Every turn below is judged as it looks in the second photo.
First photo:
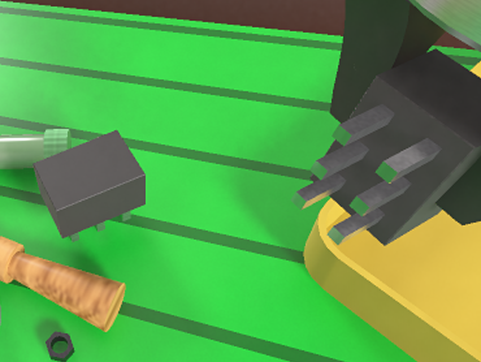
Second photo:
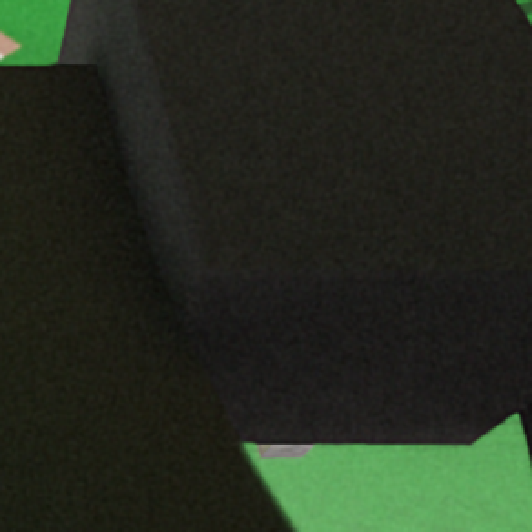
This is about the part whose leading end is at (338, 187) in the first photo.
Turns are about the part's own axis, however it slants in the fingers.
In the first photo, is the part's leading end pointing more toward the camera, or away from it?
Toward
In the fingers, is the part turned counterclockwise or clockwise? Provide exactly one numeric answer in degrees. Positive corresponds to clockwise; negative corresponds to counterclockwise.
2
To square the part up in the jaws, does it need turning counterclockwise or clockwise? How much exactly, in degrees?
Counterclockwise, 2 degrees
